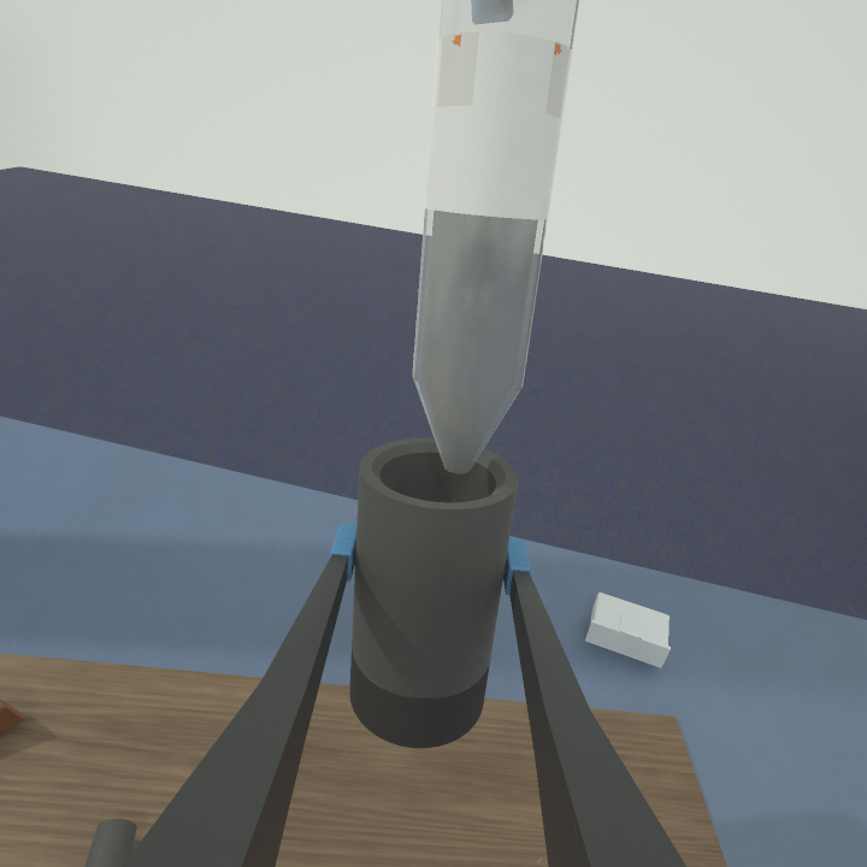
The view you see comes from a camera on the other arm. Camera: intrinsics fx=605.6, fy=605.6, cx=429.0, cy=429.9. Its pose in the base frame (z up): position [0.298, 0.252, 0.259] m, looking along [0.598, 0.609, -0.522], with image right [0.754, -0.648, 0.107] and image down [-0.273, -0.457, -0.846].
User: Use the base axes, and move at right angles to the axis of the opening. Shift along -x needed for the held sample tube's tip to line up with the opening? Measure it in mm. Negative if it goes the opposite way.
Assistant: +3

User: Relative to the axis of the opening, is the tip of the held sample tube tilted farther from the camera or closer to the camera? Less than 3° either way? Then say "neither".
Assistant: neither

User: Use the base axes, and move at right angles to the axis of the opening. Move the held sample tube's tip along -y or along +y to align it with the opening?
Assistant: +y

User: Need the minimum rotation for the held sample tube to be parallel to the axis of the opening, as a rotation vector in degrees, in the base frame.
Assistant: [0, 0, 0]

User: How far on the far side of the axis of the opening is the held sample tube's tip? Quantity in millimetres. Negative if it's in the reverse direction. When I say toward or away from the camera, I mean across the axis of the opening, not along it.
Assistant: 0

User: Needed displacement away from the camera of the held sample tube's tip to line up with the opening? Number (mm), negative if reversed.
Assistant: 0

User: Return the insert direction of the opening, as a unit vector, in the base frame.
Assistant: [-0.09, -0.14, -0.99]
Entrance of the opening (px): (438, 469)
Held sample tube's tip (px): (457, 467)
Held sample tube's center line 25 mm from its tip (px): (468, 368)
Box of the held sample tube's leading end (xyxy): [444, 462, 470, 473]
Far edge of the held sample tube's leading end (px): (457, 462)
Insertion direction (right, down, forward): [-0.08, 0.92, 0.38]
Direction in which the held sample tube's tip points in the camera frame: [-0.08, 0.92, 0.38]
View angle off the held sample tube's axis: 64.5°
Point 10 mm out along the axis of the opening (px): (442, 431)
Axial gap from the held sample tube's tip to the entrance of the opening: 1 mm
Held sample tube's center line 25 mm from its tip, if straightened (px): (468, 368)
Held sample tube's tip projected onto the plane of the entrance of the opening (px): (457, 471)
